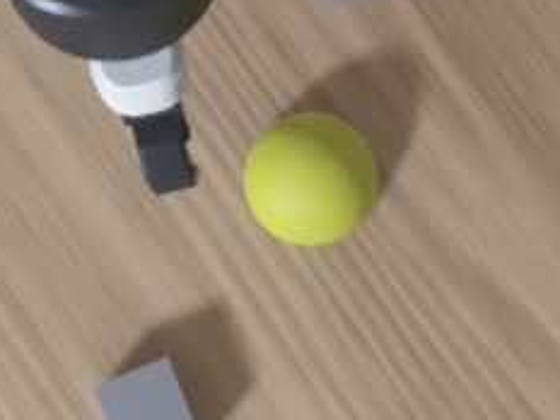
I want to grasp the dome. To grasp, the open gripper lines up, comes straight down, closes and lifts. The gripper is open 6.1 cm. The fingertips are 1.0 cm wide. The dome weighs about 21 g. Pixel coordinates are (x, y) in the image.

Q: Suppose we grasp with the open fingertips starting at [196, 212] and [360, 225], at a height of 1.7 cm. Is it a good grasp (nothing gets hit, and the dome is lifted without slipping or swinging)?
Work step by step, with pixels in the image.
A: Way in: clear.
The fingers overlap it by 0.4 cm from their tips.
They only catch its edge, so the first finger pushes it aside.
Answer: No
